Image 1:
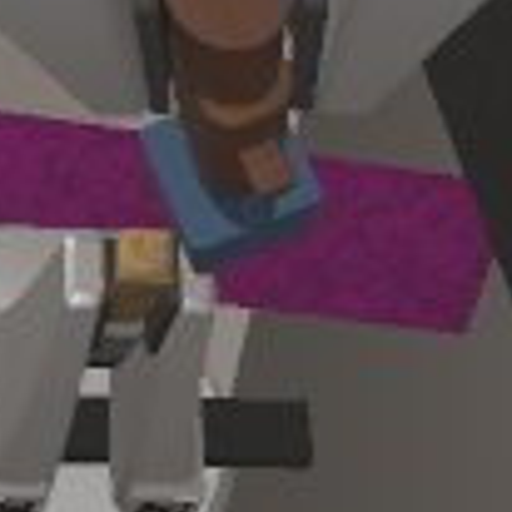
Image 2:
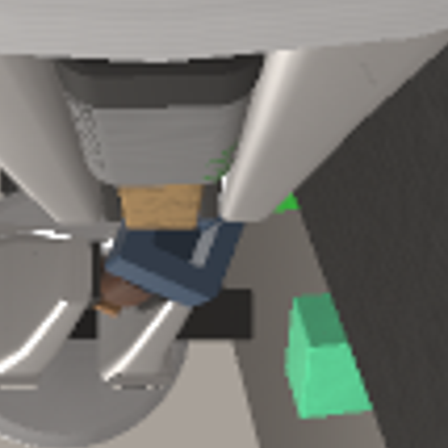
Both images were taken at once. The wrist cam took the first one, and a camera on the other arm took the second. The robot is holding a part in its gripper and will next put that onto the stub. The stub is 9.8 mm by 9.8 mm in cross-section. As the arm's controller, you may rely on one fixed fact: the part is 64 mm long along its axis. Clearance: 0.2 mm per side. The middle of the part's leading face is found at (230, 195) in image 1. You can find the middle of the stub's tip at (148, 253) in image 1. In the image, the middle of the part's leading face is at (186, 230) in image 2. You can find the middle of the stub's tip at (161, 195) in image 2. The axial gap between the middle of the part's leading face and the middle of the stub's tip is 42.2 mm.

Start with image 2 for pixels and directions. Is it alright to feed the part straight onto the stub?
No. Swing the part's tail end 15° to the right, pivoting on its leading end. Roll it 23° clockwise, as seen from its tail end. Move the part 0.43 cm to the left and 0.29 cm toward the bottom of the picture. Then slide it straight on.
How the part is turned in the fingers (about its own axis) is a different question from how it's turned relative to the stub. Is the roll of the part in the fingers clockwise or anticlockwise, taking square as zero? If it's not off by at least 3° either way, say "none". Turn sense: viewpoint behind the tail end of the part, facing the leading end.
Anticlockwise
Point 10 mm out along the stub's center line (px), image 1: (159, 237)
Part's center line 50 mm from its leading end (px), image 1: (227, 45)
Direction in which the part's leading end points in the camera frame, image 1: [0.03, 0.30, 0.95]
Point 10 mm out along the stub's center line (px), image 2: (161, 210)
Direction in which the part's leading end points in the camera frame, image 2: [0.24, -0.12, -0.96]
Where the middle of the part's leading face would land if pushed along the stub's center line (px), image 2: (193, 174)
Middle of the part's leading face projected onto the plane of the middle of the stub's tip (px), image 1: (172, 269)
